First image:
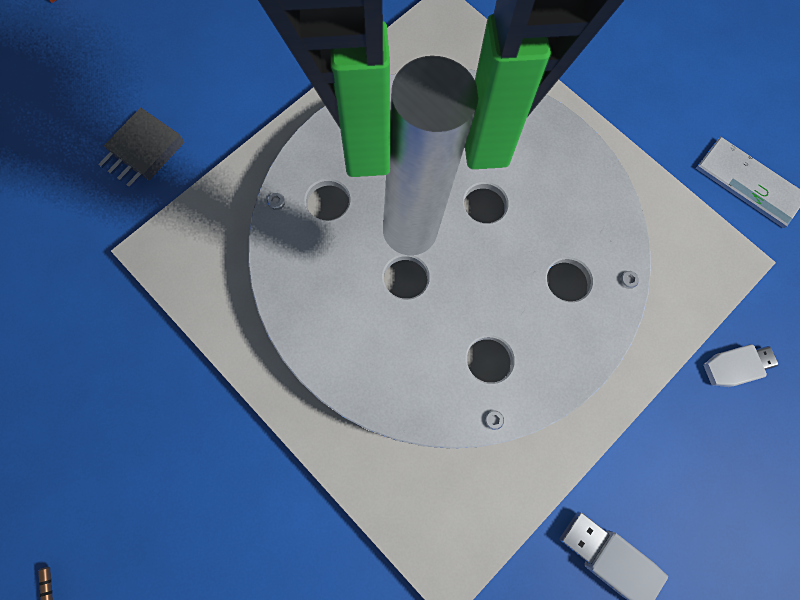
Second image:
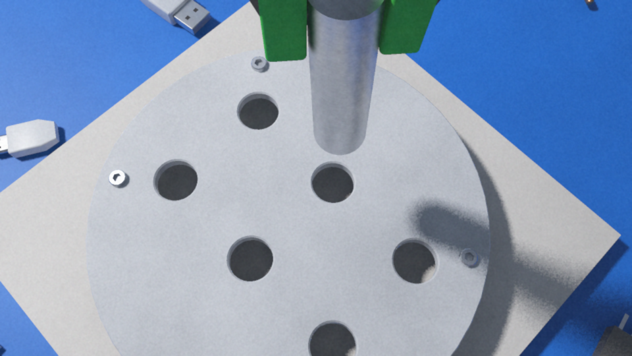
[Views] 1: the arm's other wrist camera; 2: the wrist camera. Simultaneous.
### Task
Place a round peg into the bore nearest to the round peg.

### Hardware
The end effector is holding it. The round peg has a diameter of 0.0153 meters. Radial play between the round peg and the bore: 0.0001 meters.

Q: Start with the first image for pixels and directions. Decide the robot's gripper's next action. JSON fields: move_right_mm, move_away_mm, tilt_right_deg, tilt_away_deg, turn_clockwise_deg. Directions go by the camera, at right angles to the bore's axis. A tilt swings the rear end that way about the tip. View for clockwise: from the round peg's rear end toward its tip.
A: {"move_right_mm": 0.0, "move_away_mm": -0.1, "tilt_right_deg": -2, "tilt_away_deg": 0, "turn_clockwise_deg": 0}
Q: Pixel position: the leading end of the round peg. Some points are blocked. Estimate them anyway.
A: (410, 229)
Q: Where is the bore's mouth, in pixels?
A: (405, 276)
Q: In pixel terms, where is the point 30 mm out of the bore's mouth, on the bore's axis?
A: (408, 246)
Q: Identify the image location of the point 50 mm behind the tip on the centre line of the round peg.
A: (428, 132)
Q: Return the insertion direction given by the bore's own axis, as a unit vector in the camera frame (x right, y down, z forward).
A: [-0.02, 0.26, 0.97]
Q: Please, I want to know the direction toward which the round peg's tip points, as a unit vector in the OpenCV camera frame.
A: [-0.05, 0.26, 0.96]
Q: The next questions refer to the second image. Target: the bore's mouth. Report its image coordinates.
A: (333, 182)
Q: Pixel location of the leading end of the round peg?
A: (339, 130)
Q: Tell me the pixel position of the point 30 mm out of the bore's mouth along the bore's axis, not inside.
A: (337, 149)
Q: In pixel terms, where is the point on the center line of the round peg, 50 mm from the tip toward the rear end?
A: (344, 27)
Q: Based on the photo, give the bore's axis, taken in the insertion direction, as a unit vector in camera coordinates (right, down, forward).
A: [-0.01, 0.35, 0.94]
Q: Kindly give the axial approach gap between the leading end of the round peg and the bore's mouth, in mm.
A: 43.7 mm
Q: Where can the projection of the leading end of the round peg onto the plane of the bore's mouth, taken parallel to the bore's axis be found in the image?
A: (333, 182)
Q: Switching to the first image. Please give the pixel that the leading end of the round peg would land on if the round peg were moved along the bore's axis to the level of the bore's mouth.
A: (405, 276)
